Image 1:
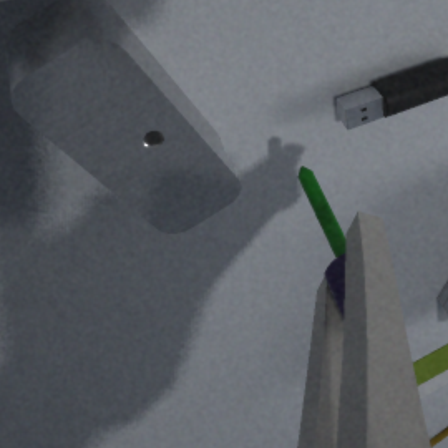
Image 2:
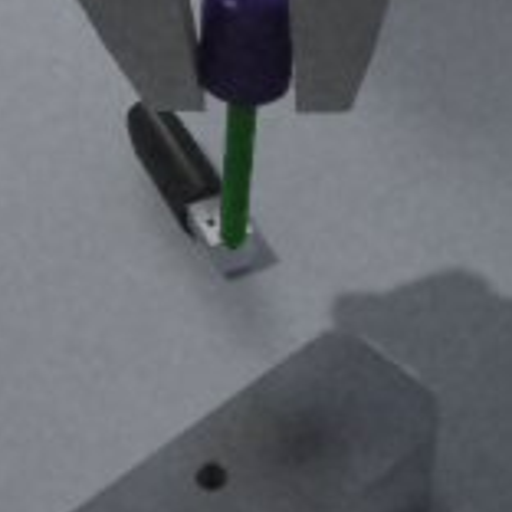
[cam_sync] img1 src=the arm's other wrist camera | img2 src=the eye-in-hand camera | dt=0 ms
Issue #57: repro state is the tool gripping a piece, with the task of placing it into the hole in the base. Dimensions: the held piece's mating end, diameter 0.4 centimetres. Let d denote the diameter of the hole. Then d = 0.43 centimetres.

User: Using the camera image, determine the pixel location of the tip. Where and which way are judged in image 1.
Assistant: (302, 167)

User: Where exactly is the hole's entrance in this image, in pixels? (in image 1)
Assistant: (153, 139)

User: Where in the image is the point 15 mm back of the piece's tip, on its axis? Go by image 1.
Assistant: (324, 214)

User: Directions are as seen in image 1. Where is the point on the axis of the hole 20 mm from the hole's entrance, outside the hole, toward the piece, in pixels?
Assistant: (174, 198)

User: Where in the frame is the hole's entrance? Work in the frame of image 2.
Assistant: (212, 475)

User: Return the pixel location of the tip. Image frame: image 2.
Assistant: (231, 248)

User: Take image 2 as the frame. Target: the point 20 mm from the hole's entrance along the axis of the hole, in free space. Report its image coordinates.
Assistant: (200, 380)

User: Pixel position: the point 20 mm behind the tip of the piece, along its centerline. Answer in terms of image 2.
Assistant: (239, 139)

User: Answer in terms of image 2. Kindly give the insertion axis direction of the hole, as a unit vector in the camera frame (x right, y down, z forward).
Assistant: [-0.02, 0.64, 0.77]

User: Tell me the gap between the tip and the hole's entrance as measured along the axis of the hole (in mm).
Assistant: 8

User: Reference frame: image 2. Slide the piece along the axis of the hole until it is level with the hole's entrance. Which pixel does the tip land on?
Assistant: (235, 288)

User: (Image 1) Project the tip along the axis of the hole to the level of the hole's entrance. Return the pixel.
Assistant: (290, 146)

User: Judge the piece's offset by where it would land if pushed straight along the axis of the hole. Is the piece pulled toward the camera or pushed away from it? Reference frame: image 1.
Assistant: pushed

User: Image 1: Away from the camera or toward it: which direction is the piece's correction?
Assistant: Toward the camera.

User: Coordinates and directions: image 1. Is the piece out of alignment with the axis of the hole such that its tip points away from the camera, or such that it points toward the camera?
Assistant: toward

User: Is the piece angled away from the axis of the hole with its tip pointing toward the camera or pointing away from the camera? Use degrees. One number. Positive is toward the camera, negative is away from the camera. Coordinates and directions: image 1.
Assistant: +6
